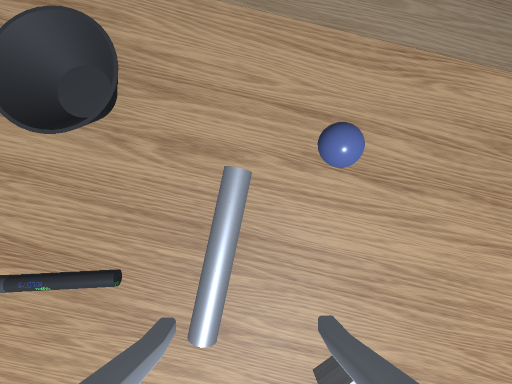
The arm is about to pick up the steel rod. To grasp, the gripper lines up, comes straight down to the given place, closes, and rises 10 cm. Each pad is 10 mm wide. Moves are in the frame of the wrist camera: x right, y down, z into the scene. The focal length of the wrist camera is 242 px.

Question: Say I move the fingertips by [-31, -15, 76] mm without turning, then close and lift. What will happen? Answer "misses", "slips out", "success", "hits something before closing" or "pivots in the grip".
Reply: misses

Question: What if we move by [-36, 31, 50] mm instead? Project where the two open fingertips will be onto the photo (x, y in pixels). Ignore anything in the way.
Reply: [150, 330] and [255, 329]

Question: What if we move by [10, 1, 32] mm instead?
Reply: [204, 303] and [319, 301]
